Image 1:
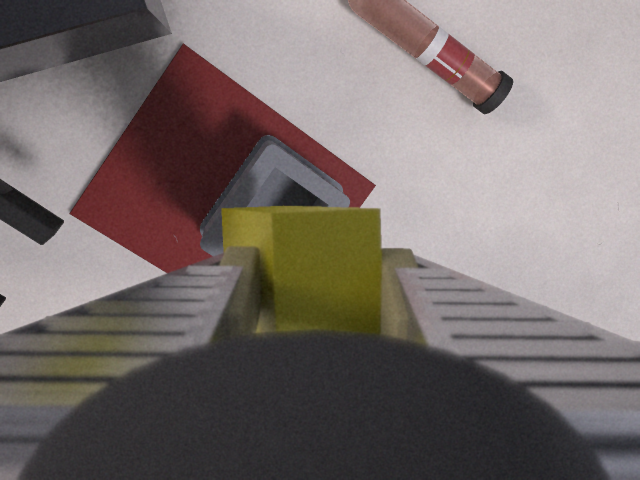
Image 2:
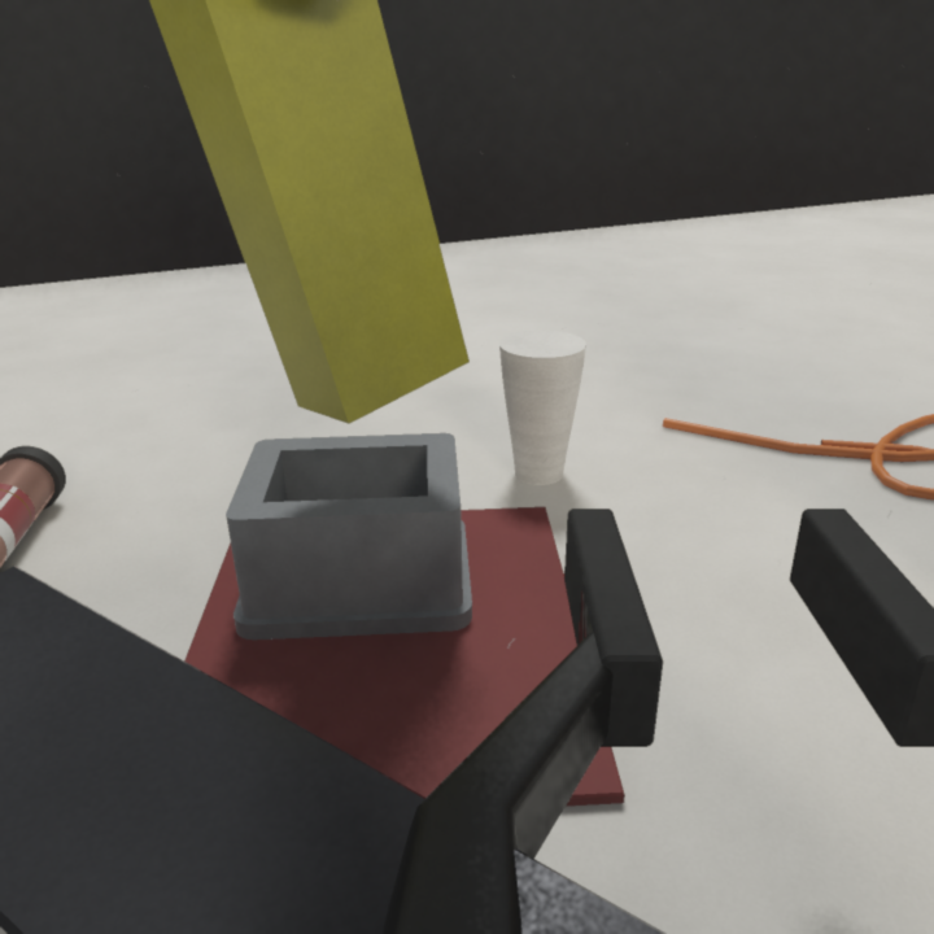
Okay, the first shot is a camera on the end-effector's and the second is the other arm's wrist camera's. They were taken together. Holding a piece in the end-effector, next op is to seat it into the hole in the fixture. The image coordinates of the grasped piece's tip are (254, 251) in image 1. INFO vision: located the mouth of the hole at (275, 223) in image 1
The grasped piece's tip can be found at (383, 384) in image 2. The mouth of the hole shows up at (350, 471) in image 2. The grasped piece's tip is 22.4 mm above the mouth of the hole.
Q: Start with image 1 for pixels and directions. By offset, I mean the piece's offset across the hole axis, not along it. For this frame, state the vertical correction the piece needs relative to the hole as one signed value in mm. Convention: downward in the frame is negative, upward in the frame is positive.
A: +4.9 mm
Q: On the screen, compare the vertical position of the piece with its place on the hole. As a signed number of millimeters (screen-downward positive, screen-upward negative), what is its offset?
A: +4.9 mm
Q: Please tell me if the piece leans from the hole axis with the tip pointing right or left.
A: Left
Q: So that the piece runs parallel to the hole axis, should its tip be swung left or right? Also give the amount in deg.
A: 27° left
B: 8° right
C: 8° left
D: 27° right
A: B
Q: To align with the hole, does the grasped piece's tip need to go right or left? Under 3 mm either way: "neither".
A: Right
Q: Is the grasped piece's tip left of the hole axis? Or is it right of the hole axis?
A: Left
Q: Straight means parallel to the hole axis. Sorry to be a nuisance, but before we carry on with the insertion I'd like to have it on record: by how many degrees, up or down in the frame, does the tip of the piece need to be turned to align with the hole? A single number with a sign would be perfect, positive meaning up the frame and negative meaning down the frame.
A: +10°
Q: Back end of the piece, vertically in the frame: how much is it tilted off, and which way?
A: 10°, up
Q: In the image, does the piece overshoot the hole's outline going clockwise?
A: No.
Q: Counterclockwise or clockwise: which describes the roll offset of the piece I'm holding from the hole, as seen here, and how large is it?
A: Counterclockwise, 36°.
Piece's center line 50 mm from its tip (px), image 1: (286, 268)
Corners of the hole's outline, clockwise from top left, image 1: (274, 166), (328, 205), (276, 276), (222, 241)
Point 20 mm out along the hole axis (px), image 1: (279, 235)
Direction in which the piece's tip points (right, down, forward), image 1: [-0.29, -0.04, 0.96]
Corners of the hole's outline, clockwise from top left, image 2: (280, 450), (427, 445), (428, 496), (262, 502)
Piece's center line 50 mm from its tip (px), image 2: (306, 136)
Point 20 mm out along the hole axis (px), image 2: (342, 389)
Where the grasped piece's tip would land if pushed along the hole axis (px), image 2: (390, 478)
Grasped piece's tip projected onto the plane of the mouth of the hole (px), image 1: (253, 236)
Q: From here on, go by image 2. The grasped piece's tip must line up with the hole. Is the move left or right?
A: Left
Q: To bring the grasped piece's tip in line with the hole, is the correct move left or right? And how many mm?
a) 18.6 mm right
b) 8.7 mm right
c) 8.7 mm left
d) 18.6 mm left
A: c
